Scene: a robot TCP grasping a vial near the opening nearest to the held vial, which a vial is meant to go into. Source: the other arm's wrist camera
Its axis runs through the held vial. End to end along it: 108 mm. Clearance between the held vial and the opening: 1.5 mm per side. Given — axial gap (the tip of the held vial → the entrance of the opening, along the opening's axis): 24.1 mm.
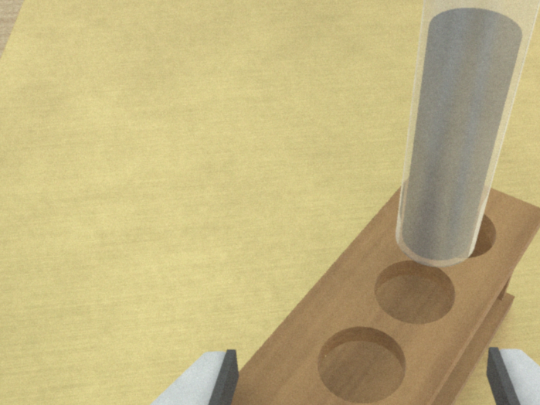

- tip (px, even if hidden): (434, 239)

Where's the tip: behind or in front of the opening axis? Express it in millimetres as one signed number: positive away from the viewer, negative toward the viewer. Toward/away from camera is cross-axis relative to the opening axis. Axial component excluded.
-0.5

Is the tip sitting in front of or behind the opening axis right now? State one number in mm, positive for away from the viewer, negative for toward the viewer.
-0.5
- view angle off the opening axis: 38.6°
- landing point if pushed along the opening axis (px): (424, 294)
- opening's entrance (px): (414, 290)
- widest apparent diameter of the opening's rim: 81 px
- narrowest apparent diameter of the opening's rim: 63 px
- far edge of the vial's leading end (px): (438, 215)
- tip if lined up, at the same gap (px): (423, 236)
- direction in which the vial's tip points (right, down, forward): [-0.01, 0.65, 0.76]

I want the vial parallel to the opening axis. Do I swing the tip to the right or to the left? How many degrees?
right, 0.3°
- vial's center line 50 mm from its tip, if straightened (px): (465, 74)
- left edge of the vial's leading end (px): (399, 233)
